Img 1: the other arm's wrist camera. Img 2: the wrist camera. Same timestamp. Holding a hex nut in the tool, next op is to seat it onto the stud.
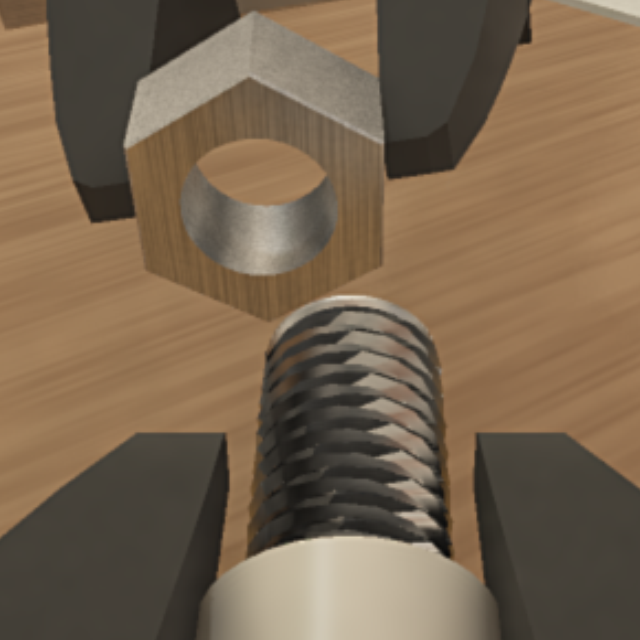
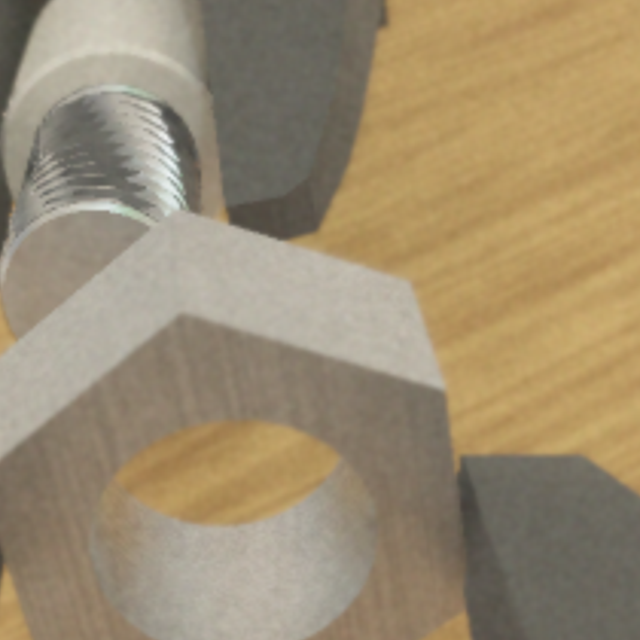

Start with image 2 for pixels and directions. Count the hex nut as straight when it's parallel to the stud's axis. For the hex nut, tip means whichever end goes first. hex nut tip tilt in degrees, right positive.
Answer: -2
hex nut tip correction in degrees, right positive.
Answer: 2
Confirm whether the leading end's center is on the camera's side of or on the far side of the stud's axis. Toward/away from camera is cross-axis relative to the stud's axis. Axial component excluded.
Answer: camera's side
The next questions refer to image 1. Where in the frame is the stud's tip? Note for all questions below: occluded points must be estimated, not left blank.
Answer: (352, 360)
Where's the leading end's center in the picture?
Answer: (259, 210)
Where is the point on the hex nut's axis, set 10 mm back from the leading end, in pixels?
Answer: (262, 159)
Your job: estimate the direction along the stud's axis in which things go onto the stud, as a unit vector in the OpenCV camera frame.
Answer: [0.00, 0.74, -0.68]
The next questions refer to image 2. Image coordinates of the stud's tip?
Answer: (98, 299)
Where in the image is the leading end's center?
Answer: (223, 421)
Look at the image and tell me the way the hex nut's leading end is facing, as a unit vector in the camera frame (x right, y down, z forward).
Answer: [-0.06, -0.57, 0.82]
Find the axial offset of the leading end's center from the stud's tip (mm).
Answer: 22.8 mm
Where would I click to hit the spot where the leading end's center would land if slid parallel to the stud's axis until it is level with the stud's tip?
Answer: (221, 271)
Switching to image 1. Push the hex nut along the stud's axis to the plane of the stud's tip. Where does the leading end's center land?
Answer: (243, 356)
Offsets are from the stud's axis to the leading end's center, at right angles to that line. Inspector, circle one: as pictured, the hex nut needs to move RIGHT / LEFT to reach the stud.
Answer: Right
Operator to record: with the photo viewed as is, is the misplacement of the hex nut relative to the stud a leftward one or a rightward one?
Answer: Leftward
